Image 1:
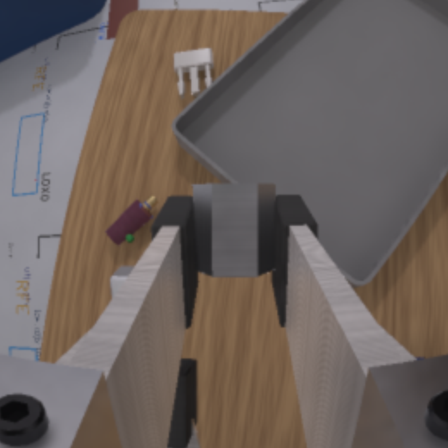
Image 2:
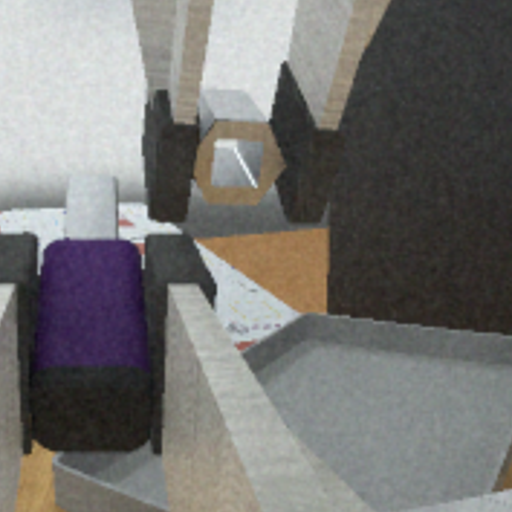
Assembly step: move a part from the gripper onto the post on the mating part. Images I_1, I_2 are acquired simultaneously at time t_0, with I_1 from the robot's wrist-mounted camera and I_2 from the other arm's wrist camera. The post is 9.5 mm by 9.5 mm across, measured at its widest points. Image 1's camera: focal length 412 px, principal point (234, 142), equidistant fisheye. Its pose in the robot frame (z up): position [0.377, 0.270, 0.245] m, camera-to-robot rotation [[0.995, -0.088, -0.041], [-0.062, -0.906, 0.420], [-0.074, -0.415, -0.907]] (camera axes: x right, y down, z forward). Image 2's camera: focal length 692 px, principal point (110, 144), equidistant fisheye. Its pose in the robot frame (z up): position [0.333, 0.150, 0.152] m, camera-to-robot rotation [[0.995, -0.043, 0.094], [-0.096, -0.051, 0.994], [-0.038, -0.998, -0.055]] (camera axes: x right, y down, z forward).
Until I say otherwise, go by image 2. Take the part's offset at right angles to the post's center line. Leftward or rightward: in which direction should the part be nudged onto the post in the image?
Leftward
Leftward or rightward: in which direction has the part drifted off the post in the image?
Rightward
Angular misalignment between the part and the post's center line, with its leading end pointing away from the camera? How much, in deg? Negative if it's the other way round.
-10.2
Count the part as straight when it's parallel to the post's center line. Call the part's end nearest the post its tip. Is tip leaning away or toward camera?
toward
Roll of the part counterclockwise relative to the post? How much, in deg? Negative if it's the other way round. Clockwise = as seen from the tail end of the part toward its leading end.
2.4
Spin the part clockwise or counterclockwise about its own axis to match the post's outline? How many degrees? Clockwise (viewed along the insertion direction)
Clockwise, 2.4°
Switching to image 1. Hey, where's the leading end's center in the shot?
(234, 270)
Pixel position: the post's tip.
(130, 271)
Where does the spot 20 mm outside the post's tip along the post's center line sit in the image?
(125, 201)
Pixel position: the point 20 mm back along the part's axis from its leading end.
(234, 192)
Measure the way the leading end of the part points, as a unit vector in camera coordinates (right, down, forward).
[0.01, 0.99, -0.12]
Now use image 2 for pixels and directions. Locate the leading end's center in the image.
(237, 164)
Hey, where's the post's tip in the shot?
(91, 193)
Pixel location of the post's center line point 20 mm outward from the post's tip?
(91, 141)
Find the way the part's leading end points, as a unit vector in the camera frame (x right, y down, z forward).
[0.03, 0.35, -0.94]
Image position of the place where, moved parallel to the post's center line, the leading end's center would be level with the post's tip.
(240, 172)
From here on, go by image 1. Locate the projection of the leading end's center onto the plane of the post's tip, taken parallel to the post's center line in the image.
(234, 281)
